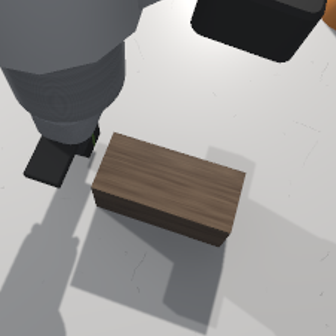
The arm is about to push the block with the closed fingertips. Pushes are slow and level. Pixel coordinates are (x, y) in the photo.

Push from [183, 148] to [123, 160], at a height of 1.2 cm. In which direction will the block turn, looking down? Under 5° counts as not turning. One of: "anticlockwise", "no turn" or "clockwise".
anticlockwise
